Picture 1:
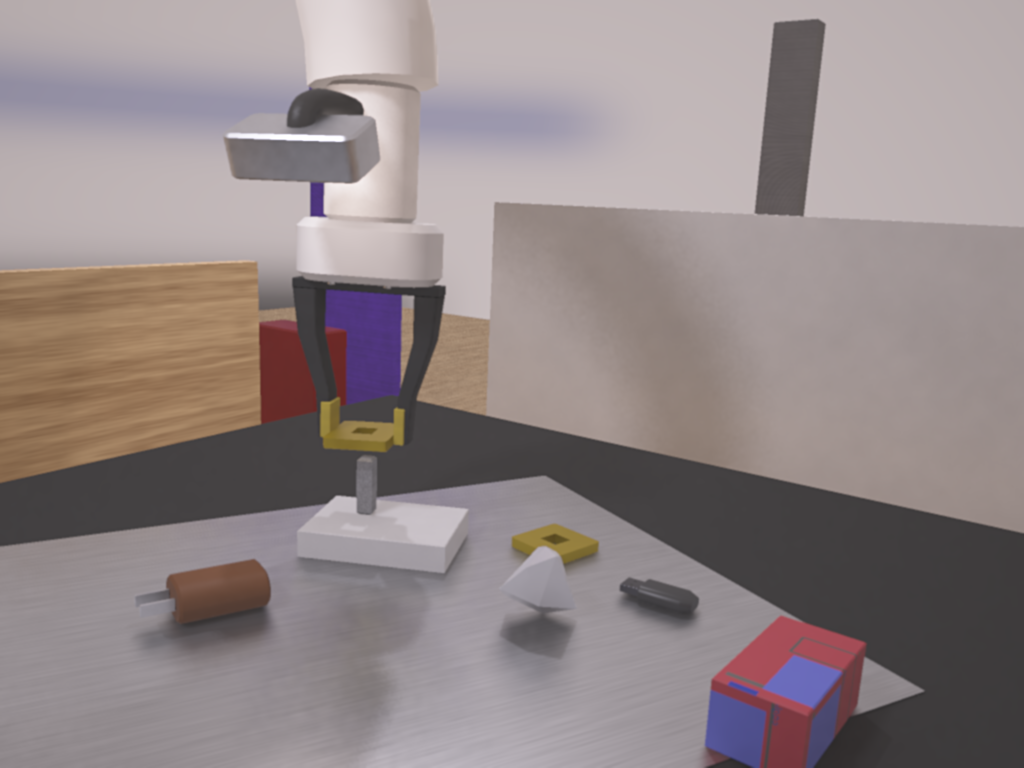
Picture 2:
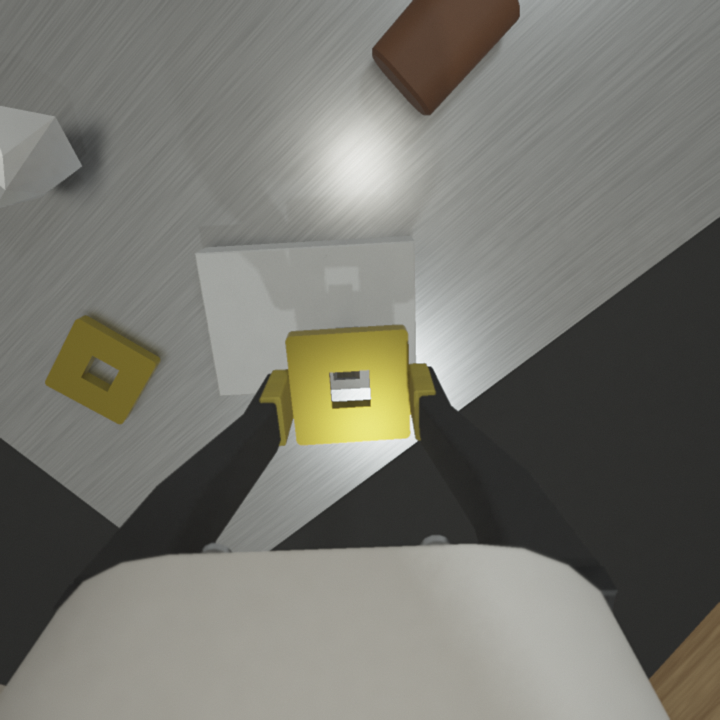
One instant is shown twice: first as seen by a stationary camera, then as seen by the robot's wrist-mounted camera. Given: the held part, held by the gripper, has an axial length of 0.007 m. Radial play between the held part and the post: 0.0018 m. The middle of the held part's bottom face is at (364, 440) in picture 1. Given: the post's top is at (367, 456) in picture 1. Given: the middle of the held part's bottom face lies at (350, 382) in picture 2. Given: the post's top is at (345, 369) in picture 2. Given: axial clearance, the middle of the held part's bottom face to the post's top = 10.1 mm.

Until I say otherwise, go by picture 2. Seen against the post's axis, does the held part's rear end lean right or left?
right
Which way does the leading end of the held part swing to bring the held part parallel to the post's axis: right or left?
right
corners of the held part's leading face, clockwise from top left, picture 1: (322, 448), (345, 430), (405, 433), (386, 452)
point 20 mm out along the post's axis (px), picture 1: (367, 426)
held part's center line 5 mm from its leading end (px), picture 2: (350, 388)
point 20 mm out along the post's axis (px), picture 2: (344, 392)
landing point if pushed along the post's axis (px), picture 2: (350, 371)
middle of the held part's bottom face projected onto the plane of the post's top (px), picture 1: (364, 456)
